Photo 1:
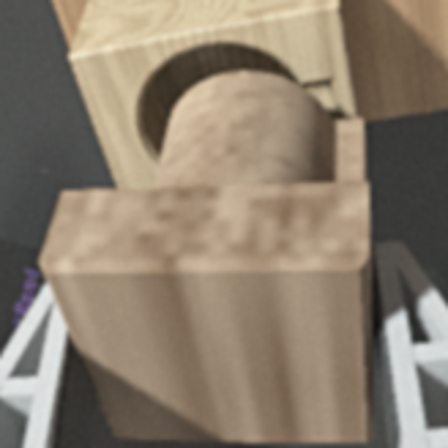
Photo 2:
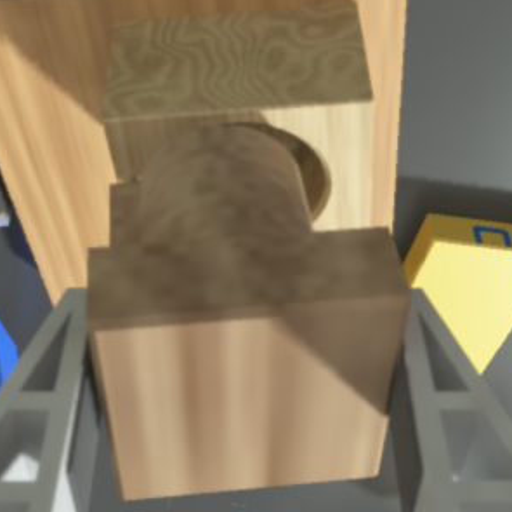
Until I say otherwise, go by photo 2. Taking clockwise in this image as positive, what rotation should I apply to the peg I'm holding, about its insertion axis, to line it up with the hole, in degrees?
-5°
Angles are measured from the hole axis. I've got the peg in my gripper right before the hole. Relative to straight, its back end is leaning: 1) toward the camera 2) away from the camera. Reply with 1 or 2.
1
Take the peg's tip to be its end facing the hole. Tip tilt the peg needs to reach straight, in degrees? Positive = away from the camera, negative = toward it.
-5°
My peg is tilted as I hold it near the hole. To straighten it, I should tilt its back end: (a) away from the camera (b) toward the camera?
a
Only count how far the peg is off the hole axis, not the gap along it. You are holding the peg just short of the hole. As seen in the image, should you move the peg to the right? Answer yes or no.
Yes
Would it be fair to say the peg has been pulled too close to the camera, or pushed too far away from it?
pulled
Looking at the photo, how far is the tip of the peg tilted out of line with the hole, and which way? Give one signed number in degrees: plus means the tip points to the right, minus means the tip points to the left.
-5°
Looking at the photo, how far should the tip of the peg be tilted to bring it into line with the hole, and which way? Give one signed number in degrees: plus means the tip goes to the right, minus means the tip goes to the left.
5°
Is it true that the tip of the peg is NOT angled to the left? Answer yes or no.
no
